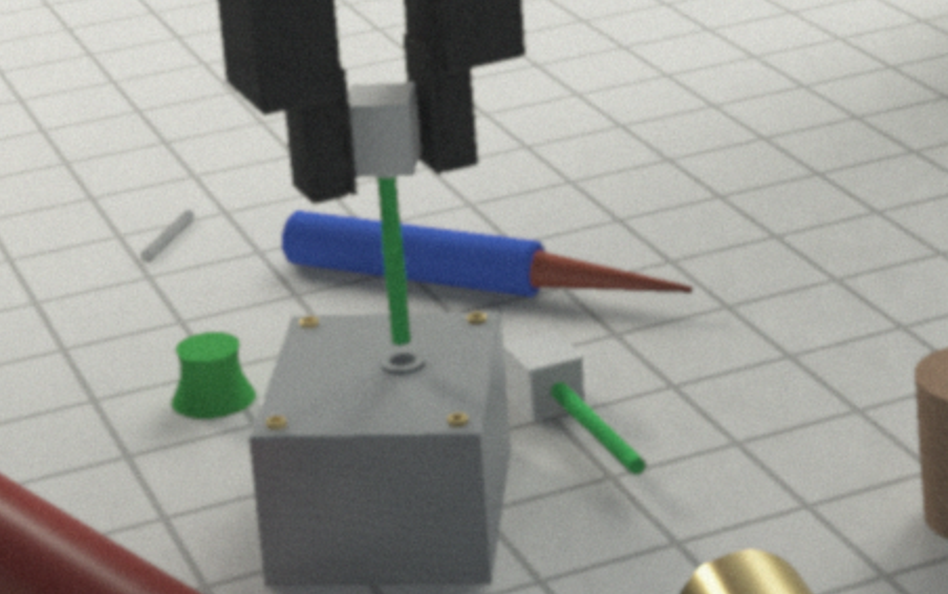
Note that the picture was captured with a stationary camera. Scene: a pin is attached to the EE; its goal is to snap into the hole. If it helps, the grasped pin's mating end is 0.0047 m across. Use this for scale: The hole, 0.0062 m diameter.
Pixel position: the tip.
(401, 341)
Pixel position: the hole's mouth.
(402, 359)
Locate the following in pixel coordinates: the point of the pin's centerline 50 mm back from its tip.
(383, 142)
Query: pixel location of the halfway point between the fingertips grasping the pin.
(385, 175)
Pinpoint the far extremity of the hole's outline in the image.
(402, 353)
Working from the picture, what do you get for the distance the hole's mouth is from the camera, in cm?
57.7 cm
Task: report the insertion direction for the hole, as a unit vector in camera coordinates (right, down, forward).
[0.07, 0.94, 0.33]
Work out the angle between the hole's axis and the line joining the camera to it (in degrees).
63°
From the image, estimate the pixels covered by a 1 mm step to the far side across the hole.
1.9
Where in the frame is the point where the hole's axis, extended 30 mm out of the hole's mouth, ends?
(392, 241)
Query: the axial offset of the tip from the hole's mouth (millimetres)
4.8 mm
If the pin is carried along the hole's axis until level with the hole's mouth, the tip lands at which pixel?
(402, 359)
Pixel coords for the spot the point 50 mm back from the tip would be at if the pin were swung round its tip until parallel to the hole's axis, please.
(384, 142)
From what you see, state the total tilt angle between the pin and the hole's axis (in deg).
0°
